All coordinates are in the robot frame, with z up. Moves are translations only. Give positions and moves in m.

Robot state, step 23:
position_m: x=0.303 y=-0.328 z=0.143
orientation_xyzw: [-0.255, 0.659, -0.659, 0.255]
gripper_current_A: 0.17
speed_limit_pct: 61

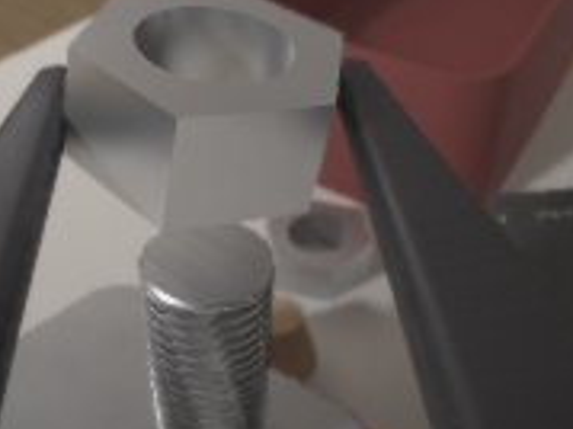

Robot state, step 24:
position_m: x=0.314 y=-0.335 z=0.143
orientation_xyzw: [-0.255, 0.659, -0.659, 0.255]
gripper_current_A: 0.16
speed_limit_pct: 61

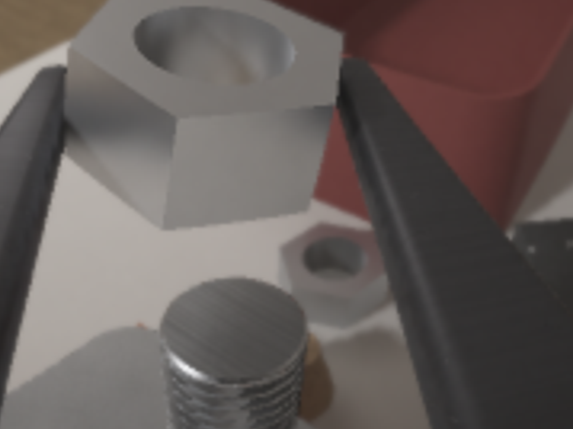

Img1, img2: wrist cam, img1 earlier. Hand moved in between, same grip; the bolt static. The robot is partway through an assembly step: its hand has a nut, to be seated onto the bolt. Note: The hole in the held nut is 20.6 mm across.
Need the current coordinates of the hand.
x=0.314 y=-0.335 z=0.143

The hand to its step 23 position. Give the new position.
x=0.303 y=-0.328 z=0.143
